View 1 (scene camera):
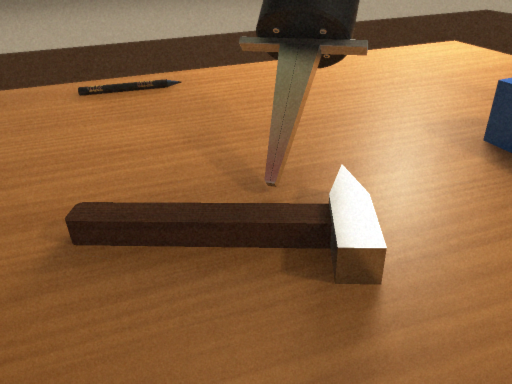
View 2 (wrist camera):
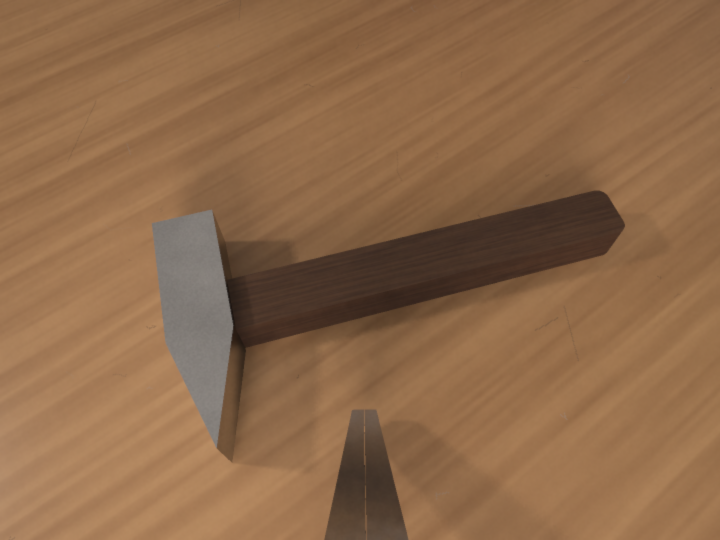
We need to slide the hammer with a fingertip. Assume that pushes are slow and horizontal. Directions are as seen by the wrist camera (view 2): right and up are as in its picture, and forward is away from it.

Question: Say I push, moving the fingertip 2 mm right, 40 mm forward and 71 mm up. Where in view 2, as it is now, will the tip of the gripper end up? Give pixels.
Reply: (368, 216)

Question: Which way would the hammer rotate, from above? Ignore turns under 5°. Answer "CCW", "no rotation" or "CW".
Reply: CCW
